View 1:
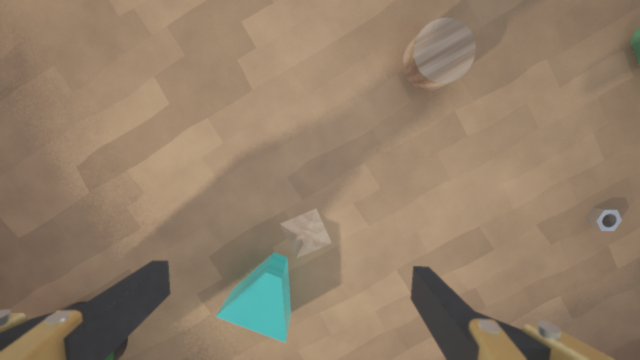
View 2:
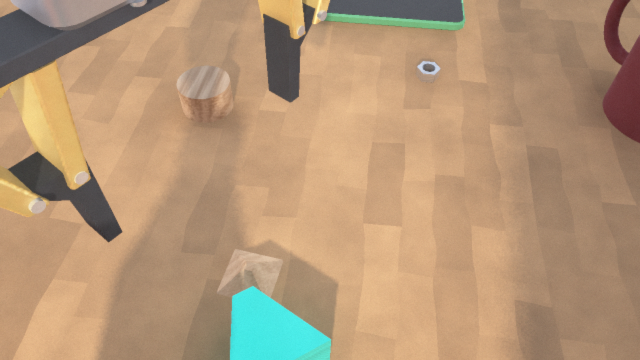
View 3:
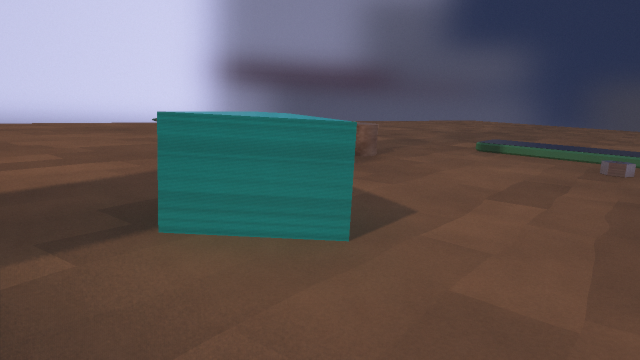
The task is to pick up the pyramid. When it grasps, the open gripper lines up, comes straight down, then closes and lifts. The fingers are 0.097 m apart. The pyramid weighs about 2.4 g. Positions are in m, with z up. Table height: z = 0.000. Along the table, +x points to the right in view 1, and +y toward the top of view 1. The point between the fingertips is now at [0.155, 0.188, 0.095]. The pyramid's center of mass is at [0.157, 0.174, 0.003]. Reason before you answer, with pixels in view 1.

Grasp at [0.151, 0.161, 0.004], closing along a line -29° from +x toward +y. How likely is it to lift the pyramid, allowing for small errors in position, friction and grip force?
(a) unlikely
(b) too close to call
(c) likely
Open fingertips: [240, 222] and [353, 280]
Their height above the table: 0.004 m
Way in: clear.
The fingers overlap it by 0.004 m from their tips.
They meet a corner or a slope.
That's too steep for friction to hold.
Answer: a
